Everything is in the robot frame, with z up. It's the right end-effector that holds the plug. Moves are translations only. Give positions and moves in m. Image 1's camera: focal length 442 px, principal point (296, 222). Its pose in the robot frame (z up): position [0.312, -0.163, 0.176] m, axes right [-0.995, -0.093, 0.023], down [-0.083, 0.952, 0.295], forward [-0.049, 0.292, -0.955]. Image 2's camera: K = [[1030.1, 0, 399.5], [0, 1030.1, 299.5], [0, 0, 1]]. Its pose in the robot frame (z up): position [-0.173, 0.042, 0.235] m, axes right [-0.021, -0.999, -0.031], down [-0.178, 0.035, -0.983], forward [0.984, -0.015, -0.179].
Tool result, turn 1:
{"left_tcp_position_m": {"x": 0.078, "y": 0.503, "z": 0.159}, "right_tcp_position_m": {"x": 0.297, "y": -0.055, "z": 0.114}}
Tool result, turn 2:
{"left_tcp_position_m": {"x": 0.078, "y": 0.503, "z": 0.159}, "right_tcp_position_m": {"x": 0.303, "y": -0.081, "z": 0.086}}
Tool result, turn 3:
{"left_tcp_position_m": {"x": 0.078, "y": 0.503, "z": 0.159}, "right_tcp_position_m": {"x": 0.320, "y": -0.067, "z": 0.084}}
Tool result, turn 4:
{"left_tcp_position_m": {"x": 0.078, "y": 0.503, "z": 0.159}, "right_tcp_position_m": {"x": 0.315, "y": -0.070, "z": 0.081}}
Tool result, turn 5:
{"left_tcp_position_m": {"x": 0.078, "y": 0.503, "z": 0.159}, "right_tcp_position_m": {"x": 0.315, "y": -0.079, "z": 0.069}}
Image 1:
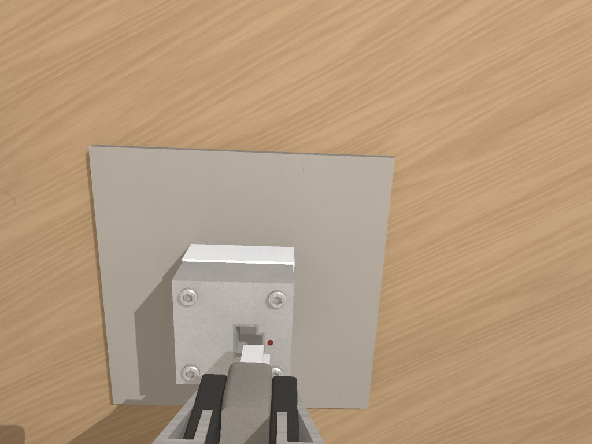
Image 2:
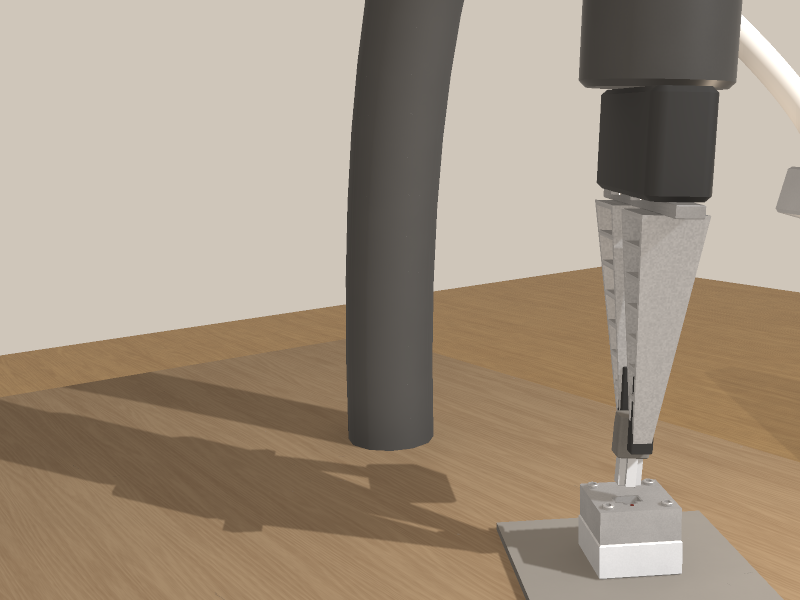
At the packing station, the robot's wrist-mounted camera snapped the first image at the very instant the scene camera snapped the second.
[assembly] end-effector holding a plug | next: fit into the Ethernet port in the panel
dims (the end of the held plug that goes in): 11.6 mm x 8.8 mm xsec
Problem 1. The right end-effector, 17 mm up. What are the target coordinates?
{"x": 0.315, "y": -0.079, "z": 0.086}
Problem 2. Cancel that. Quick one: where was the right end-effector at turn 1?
{"x": 0.297, "y": -0.055, "z": 0.114}
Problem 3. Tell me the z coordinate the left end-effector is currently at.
0.159
